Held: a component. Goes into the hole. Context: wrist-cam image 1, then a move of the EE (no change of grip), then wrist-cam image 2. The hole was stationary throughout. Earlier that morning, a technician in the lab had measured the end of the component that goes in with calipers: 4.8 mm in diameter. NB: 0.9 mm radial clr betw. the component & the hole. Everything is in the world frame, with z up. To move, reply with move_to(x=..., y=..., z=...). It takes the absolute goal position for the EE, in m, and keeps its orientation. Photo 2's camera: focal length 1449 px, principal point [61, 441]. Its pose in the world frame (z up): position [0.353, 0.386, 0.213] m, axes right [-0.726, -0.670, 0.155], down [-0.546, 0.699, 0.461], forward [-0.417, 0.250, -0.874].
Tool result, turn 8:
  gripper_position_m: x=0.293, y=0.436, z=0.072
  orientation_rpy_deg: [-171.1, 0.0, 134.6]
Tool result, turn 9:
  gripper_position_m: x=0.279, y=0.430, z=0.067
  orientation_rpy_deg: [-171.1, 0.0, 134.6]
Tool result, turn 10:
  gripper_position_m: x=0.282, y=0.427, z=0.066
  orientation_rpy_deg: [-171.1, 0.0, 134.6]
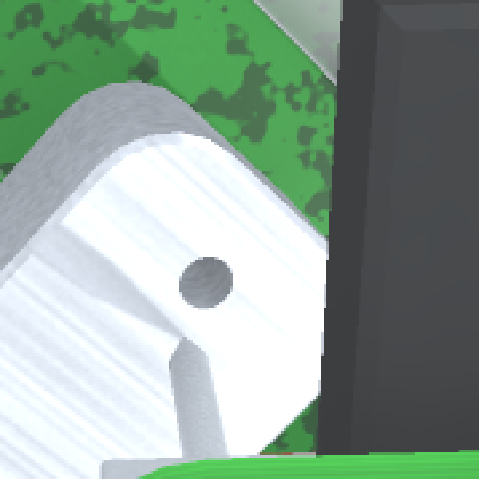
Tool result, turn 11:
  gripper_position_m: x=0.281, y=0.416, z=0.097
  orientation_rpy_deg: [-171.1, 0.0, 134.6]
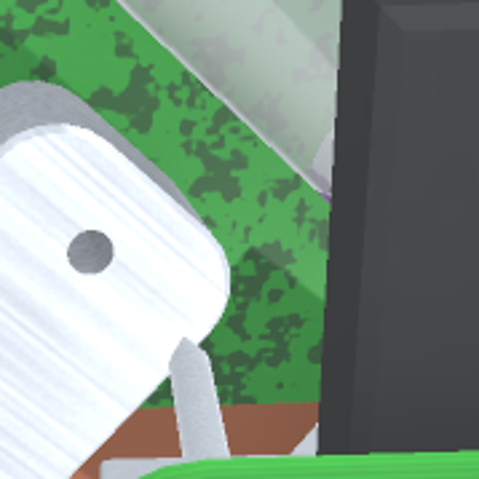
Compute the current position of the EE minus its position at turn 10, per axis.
x=-0.001, y=-0.011, z=0.031

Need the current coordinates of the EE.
x=0.281, y=0.416, z=0.097

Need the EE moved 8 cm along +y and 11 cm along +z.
move_to(x=0.281, y=0.496, z=0.207)
